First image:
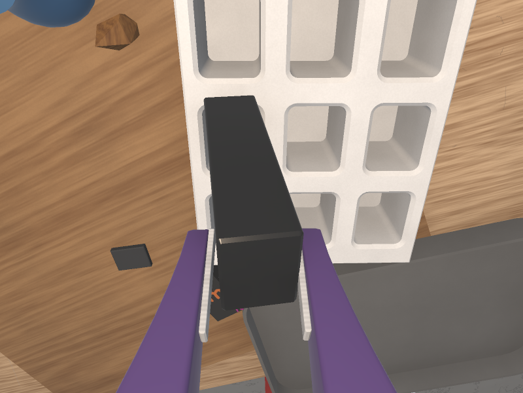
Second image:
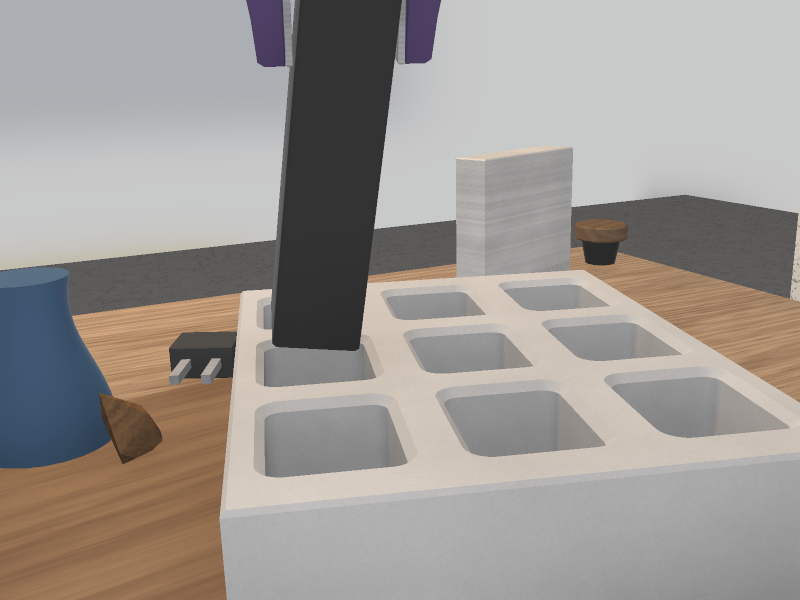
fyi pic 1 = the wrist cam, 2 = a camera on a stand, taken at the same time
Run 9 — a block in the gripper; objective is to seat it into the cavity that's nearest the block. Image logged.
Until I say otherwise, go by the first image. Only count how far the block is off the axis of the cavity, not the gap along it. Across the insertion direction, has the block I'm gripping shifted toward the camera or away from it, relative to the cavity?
It has shifted toward the camera.
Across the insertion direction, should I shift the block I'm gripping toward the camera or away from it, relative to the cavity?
I should shift it away from the camera.
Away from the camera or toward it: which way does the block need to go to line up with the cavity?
away
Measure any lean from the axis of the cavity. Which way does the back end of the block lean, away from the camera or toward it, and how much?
Away from the camera, 6 degrees.
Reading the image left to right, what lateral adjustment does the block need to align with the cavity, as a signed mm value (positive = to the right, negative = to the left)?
+2 mm
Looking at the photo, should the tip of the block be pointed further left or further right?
It should be pointed further right.
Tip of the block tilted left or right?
Left
